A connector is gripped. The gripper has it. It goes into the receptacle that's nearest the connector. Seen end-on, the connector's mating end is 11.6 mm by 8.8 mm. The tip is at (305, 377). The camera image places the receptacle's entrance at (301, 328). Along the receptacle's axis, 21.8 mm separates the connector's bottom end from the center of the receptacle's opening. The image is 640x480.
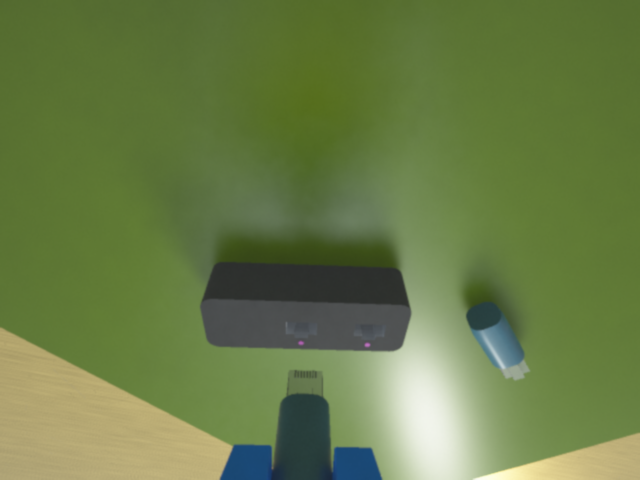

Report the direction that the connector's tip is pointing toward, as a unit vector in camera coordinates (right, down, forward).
[-0.01, -0.36, 0.93]
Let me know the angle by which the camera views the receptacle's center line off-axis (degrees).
50 deg
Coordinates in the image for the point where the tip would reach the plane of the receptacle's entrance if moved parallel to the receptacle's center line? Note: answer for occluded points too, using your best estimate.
(307, 328)
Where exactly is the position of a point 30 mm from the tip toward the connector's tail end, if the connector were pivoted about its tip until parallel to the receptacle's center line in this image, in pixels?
(302, 470)
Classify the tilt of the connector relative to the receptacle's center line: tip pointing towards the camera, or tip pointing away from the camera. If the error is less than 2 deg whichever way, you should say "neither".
away
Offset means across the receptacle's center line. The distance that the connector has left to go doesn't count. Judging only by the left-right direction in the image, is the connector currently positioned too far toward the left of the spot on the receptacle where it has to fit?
No
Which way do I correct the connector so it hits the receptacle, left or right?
left
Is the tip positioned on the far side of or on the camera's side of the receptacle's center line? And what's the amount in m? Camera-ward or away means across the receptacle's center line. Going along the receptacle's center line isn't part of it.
camera's side, 0.0002 m
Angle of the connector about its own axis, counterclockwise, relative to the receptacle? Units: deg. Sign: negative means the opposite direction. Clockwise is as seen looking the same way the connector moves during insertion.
0
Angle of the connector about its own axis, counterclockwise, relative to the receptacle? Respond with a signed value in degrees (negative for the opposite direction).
0
